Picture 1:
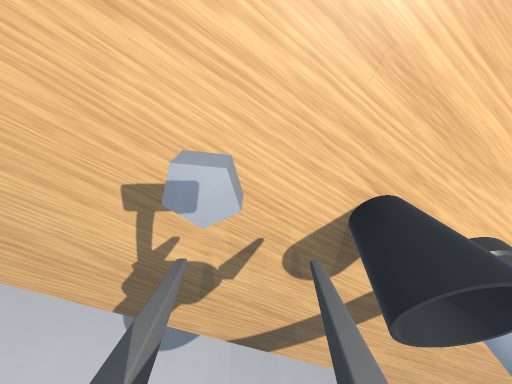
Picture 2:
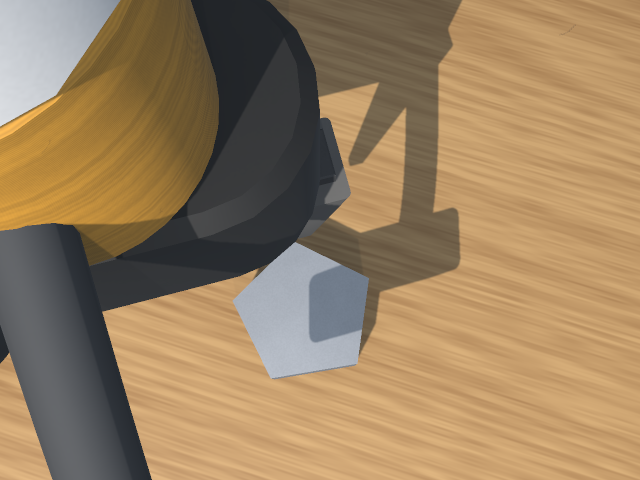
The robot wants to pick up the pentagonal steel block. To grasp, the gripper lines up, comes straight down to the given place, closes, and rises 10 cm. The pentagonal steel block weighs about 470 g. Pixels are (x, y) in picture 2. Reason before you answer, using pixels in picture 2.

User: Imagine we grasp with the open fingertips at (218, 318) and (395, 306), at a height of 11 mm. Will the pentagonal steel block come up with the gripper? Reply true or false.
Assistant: Way in: clear.
The fingers overlap it by 13 mm from their tips.
Width at the pads: 57 mm
Once gripped, the pads press on it about 20° from head-on.
Weight: about 470 g
Center of mass: (305, 314), 2 mm horizontally from the middle of where it's gripped
The pads can hold that.
Answer: true
